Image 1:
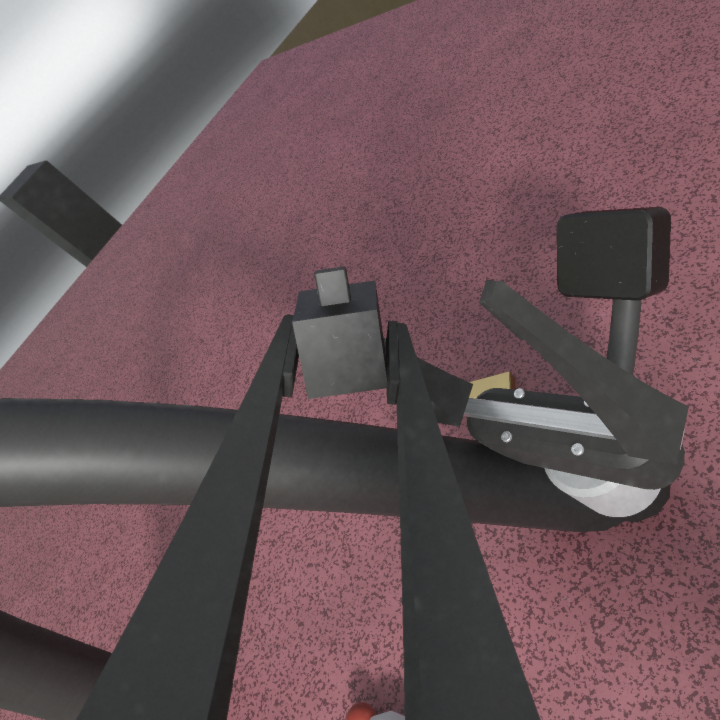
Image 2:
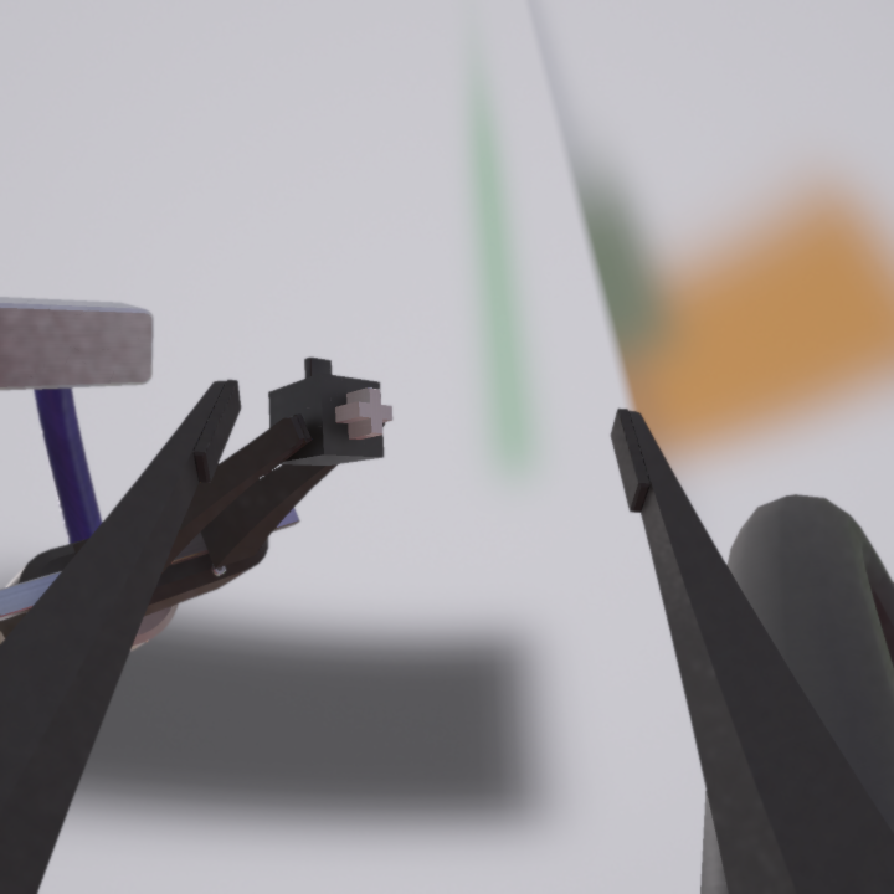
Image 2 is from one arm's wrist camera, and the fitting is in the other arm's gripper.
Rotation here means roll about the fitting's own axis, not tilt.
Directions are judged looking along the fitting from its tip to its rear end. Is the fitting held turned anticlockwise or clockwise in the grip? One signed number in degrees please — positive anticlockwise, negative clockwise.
-13
